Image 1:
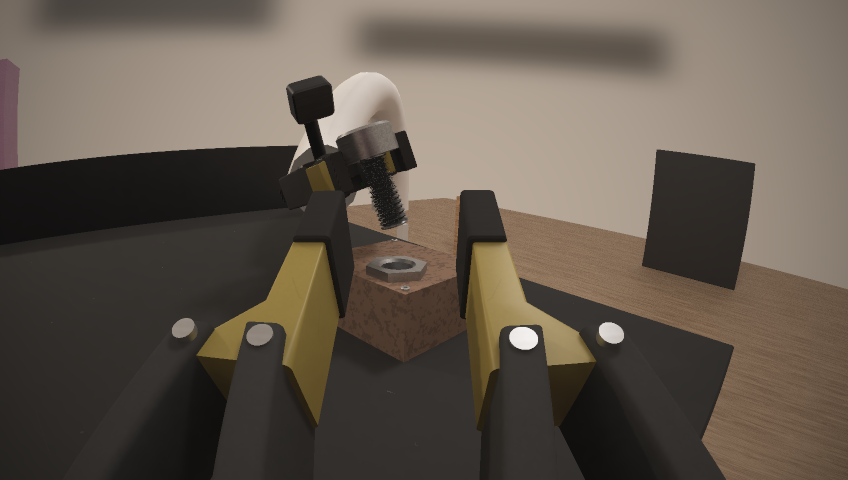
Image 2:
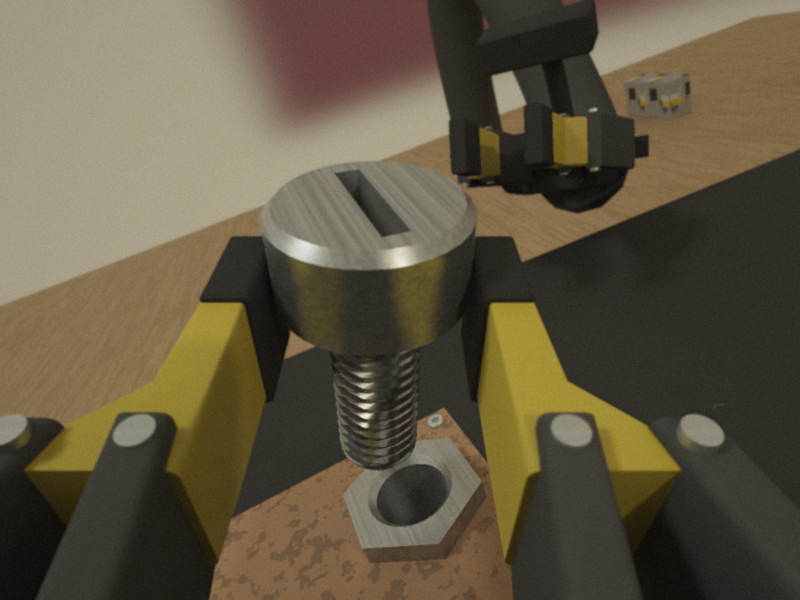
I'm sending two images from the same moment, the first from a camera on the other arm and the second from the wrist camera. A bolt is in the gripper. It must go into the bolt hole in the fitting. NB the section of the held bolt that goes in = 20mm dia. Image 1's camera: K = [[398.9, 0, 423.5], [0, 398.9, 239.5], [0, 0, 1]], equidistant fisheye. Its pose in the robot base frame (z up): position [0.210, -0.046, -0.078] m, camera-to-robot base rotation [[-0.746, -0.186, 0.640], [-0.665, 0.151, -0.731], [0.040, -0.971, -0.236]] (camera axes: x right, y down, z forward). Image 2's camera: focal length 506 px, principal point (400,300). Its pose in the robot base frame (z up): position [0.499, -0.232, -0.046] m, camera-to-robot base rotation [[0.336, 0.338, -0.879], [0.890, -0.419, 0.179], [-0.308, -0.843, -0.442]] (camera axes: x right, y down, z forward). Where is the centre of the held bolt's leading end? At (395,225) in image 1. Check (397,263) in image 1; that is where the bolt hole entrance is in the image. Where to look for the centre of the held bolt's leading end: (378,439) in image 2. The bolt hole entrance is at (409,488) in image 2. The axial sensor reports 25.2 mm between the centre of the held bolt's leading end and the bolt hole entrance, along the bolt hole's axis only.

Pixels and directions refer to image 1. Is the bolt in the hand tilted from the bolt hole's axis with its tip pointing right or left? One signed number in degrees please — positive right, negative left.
20
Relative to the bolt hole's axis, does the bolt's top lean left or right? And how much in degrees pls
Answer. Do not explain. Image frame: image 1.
20 degrees left
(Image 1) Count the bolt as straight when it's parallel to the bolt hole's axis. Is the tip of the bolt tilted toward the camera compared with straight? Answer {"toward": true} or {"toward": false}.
{"toward": true}
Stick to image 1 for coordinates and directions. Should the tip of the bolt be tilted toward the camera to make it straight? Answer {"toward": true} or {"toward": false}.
{"toward": false}
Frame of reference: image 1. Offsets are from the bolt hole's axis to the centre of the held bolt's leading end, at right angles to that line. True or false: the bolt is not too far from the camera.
False
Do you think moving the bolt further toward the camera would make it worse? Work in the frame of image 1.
No
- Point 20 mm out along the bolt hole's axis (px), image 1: (397,234)
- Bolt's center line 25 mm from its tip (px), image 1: (382,189)
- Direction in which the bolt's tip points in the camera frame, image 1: [0.31, 0.93, 0.21]
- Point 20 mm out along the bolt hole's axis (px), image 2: (387,437)
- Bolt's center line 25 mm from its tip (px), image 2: (376,369)
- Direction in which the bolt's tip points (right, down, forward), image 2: [0.00, 0.79, 0.61]
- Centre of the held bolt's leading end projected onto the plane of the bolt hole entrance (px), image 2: (408,504)
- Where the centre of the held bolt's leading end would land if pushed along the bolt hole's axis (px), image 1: (394,261)
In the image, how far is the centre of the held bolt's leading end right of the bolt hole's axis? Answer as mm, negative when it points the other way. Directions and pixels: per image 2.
-2.1
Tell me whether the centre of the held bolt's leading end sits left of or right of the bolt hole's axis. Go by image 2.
Left
